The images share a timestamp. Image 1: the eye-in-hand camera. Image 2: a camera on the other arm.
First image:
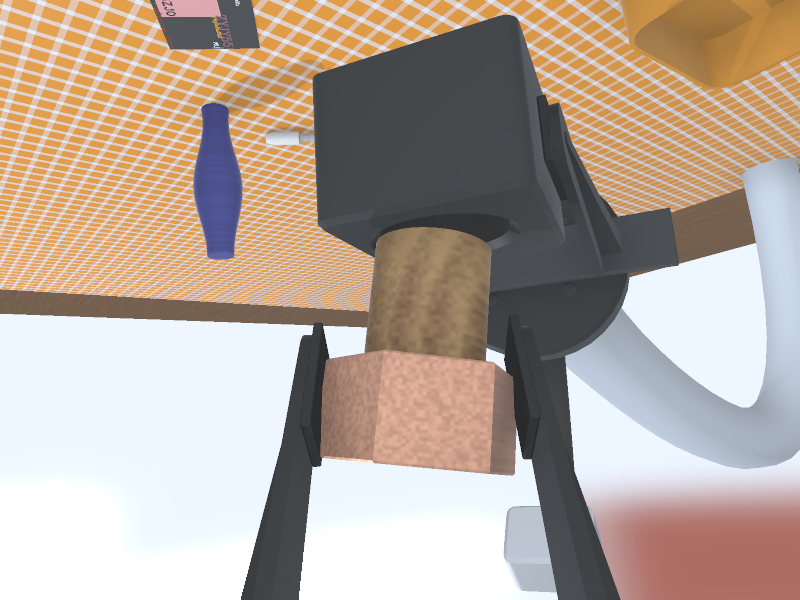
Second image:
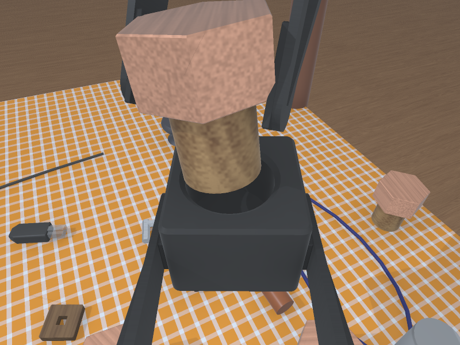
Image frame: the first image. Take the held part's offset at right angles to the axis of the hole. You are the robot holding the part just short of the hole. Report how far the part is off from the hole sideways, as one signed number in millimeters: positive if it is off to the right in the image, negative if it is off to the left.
-3.1 mm

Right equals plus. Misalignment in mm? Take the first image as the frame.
-3.1 mm

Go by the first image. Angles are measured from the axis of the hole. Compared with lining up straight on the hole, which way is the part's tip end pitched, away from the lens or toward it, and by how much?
Away from the lens, 5°

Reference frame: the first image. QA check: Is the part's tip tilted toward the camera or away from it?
The tip is tilted 5° away from the camera.

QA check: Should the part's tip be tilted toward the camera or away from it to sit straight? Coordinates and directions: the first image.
The tip should be tilted 5° toward the camera.

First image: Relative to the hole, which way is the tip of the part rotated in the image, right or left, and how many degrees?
Right, 8 degrees
